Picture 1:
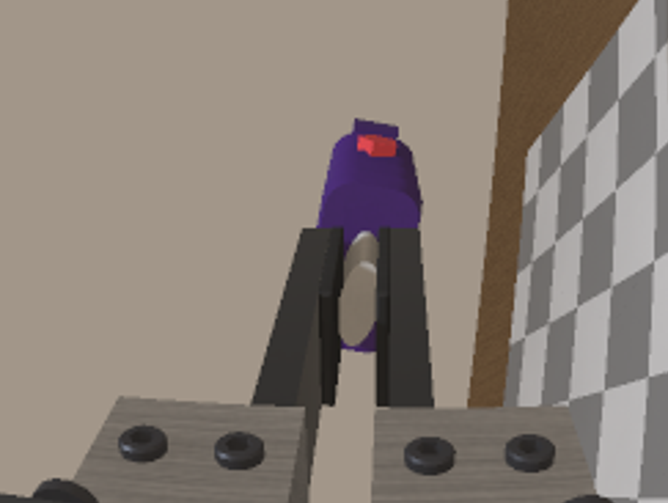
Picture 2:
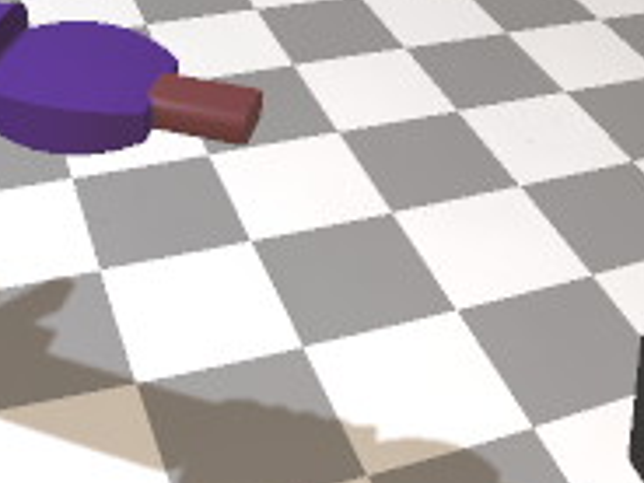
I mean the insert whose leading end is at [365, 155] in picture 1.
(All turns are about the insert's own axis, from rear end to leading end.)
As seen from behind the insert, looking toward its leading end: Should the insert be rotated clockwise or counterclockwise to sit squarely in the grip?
Counterclockwise

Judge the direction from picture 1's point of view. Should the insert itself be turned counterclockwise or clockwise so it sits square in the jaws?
Counterclockwise

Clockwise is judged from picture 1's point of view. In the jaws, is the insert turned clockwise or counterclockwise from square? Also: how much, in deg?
Clockwise, 10.6 degrees
